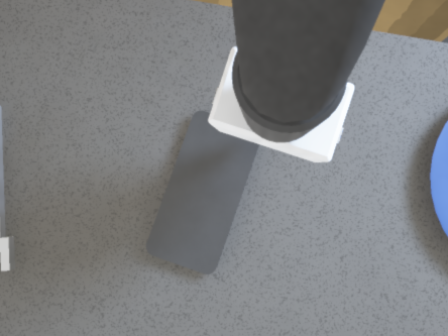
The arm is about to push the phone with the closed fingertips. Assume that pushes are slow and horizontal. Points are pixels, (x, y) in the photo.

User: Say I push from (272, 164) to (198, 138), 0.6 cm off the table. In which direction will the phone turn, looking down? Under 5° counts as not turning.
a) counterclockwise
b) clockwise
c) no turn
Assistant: a

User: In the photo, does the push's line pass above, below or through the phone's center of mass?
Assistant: Above it

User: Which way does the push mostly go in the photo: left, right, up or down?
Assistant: left
